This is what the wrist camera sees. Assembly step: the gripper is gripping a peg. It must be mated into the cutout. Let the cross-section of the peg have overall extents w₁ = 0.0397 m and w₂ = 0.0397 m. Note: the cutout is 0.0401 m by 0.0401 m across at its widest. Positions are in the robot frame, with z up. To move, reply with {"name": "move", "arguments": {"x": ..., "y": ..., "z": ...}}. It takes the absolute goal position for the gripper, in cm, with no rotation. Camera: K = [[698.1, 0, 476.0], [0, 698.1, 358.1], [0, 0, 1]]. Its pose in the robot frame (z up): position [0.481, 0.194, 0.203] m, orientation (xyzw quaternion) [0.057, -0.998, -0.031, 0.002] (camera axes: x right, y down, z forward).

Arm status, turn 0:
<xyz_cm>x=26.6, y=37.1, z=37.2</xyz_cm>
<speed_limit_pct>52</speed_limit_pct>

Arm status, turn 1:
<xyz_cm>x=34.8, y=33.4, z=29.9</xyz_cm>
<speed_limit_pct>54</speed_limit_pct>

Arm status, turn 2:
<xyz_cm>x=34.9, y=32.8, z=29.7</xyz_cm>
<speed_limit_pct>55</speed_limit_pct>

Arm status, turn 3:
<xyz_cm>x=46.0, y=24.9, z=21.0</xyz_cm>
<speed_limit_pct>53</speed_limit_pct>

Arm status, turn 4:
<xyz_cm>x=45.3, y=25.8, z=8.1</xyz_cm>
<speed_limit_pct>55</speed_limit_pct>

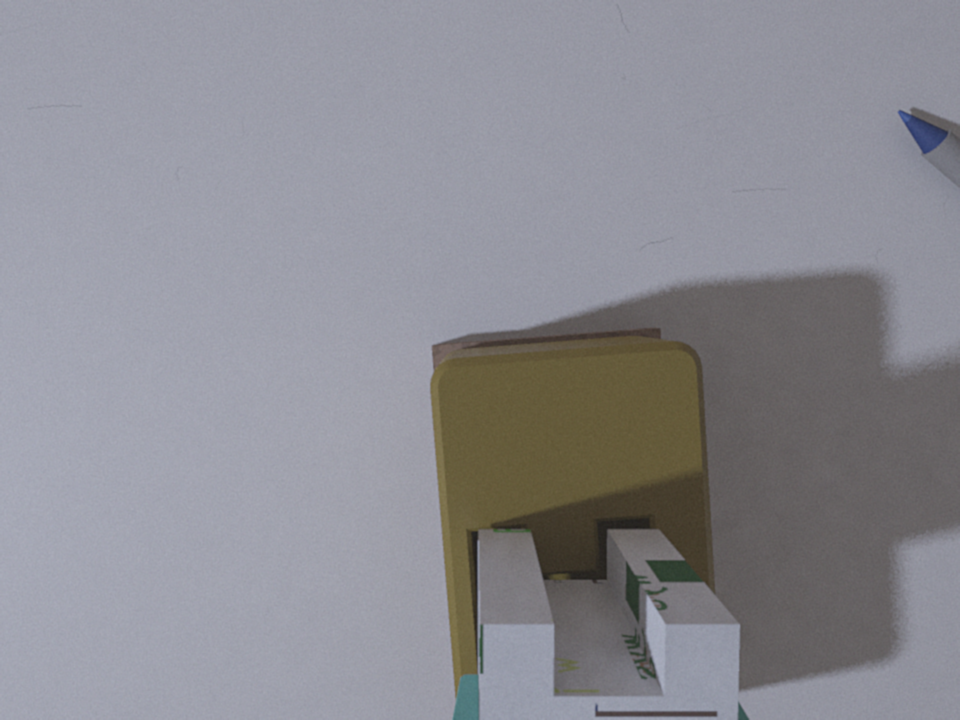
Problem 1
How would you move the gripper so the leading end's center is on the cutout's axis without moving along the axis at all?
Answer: {"name": "move", "arguments": {"x": 45.3, "y": 25.8, "z": 8.1}}

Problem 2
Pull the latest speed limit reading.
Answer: 55%

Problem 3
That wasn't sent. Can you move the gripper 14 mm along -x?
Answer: {"name": "move", "arguments": {"x": 43.9, "y": 25.8, "z": 8.1}}

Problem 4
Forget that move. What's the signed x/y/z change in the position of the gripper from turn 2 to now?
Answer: x=10.4, y=-7.0, z=-21.6
